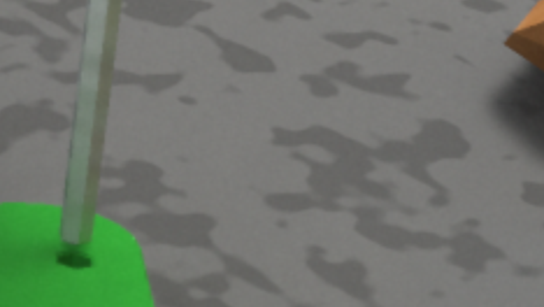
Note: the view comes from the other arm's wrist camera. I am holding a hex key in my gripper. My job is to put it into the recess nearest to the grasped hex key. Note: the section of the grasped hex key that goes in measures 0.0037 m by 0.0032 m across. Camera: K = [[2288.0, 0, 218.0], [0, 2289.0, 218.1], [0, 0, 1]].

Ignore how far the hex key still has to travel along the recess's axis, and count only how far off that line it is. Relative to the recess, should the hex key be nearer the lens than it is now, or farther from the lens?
Nearer
